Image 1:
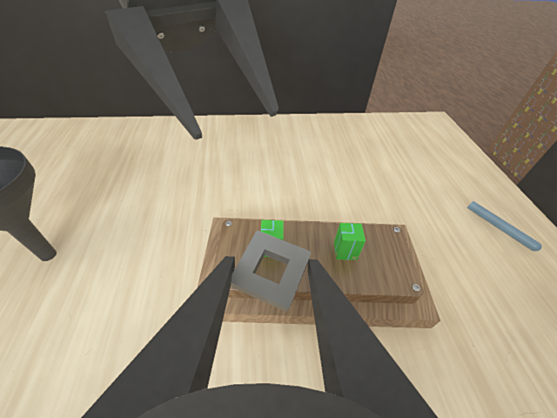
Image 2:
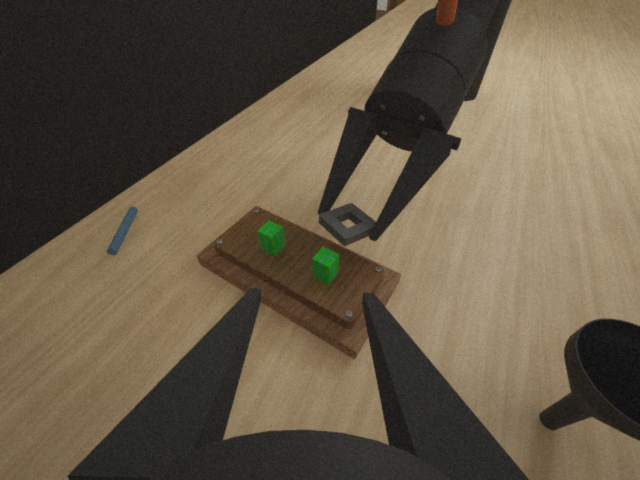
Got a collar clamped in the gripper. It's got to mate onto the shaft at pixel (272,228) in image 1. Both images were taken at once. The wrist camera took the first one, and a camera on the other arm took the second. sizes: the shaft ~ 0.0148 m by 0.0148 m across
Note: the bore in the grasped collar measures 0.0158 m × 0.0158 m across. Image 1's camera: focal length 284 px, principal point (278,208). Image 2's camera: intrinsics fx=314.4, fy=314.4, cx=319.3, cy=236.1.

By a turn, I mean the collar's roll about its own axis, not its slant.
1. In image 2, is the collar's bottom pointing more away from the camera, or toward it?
away

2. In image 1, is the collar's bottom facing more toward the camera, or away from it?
away

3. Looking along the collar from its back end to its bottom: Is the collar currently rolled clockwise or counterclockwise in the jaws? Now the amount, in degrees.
22 degrees clockwise
